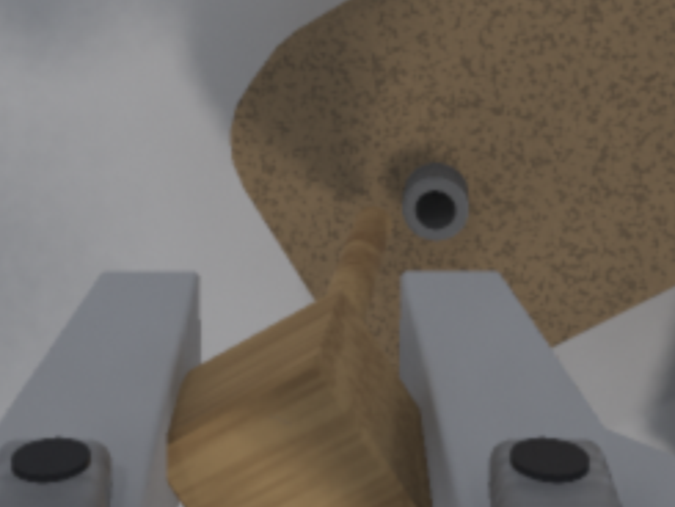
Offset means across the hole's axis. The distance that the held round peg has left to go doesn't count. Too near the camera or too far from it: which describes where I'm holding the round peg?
Too far from it.
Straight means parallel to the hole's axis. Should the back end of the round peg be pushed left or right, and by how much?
Right, 2°
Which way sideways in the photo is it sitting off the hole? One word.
left
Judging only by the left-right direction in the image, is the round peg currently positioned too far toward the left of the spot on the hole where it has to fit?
Yes
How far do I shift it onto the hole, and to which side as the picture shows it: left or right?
6.9 mm to the right
